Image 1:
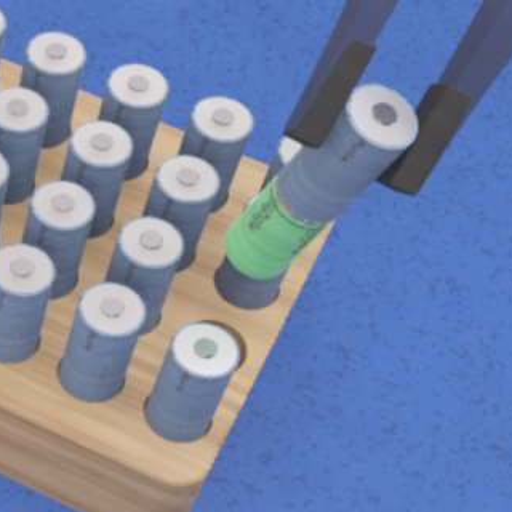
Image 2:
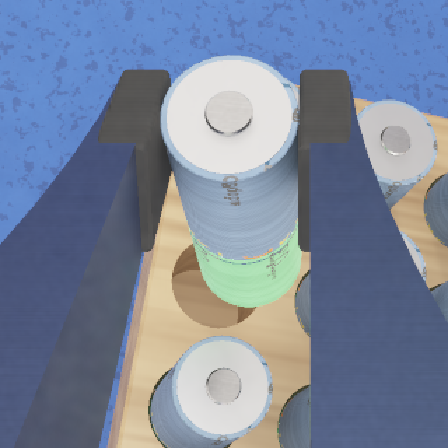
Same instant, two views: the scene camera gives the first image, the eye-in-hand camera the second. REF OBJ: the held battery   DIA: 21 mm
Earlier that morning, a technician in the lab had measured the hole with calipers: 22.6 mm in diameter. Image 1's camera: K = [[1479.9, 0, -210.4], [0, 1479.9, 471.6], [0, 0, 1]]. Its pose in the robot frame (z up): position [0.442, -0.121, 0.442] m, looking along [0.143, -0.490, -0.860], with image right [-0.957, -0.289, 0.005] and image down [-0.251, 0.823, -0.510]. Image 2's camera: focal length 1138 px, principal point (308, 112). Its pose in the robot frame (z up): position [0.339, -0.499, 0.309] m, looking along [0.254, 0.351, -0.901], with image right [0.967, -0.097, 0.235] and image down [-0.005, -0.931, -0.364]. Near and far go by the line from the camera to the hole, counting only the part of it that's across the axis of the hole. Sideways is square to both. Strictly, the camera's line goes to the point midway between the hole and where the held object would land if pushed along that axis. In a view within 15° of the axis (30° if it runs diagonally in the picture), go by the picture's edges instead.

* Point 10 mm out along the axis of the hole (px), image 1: (220, 329)
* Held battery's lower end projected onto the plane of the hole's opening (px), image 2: (215, 303)
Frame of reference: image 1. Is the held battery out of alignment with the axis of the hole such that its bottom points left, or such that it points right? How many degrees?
14 degrees left
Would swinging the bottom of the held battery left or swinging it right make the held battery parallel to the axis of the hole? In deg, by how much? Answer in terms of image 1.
14 degrees right
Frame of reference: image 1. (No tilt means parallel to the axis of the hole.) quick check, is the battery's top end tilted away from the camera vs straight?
no
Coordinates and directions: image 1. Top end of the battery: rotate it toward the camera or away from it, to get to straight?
Away
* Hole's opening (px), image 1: (213, 347)
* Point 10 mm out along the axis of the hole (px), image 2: (224, 272)
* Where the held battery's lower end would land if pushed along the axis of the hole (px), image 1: (218, 335)
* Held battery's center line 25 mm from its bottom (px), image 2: (244, 216)
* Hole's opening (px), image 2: (217, 281)
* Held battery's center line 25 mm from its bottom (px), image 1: (296, 206)
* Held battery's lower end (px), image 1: (255, 250)
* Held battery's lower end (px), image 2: (250, 257)
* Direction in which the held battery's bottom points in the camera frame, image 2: [0.00, 0.42, 0.91]
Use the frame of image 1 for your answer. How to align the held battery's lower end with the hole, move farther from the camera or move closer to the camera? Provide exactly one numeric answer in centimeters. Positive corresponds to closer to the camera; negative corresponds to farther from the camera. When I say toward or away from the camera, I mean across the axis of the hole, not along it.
0.5
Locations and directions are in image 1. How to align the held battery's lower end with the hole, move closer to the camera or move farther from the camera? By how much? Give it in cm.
0.5 cm closer
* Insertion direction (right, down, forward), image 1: [0.00, 0.51, 0.86]
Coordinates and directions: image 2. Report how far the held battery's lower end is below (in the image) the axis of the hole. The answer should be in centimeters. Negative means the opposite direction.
0.5
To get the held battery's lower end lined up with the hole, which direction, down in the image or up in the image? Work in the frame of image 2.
Up
